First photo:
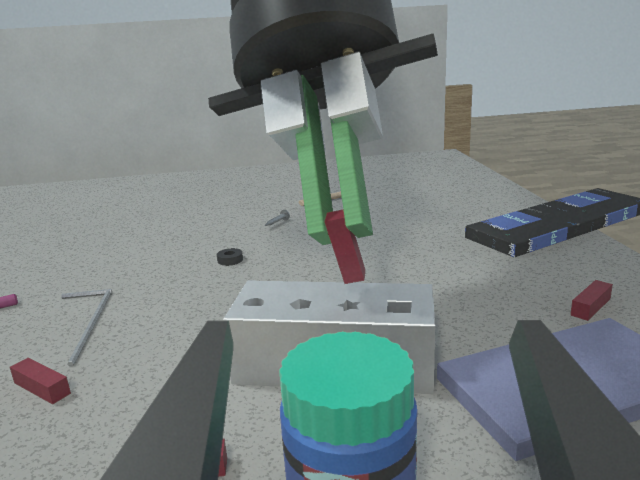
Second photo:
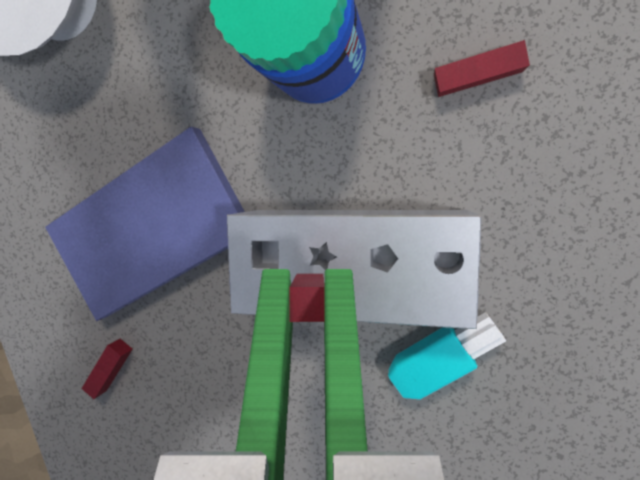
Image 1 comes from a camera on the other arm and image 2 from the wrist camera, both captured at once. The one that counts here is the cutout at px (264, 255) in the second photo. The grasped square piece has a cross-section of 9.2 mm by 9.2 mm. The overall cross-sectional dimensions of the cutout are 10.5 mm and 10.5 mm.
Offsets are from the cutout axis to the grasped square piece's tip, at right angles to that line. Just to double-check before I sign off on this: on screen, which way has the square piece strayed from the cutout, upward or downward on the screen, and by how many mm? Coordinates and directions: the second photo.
Downward, 9 mm
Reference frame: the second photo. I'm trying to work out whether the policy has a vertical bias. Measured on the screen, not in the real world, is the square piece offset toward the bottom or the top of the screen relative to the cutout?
Bottom
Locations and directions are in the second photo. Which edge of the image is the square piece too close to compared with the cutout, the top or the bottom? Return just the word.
bottom
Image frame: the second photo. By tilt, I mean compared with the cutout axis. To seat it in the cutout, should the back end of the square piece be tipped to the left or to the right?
left
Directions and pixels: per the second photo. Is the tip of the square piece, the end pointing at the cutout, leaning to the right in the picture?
No
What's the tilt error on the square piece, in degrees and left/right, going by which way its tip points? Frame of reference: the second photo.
13° left
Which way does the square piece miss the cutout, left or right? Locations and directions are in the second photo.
right
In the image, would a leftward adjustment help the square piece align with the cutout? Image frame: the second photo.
Yes
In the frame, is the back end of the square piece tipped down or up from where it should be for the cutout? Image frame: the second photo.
up
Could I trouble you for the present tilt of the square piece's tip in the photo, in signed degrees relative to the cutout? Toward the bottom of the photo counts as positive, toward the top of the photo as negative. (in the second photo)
+6°
